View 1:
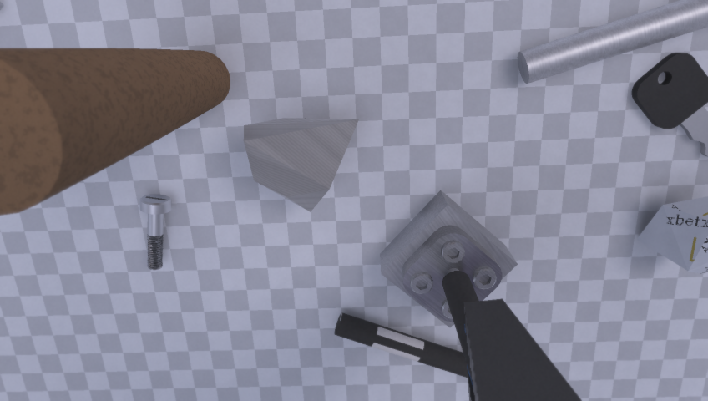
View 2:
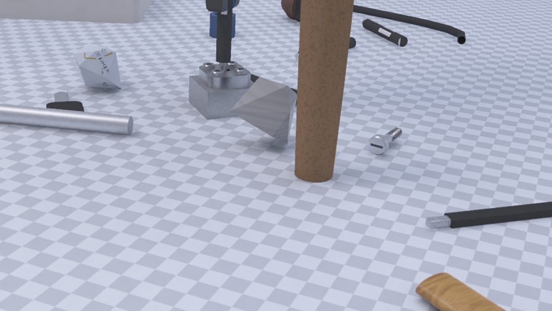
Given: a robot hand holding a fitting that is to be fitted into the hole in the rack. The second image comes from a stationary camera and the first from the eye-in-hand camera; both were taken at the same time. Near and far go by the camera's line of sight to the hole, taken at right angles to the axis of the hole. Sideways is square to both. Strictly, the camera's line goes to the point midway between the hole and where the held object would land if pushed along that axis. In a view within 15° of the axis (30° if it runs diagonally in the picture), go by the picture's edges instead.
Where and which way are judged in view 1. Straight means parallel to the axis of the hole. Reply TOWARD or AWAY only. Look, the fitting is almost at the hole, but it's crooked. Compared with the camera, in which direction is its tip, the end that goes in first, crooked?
TOWARD
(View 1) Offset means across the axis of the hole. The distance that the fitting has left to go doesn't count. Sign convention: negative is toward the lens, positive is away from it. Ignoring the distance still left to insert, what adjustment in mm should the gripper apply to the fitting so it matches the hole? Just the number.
1.8
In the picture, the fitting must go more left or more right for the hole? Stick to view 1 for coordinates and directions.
More left
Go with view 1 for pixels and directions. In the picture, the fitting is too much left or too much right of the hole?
Too much right
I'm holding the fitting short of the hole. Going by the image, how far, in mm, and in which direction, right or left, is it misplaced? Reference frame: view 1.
1.4 mm, right
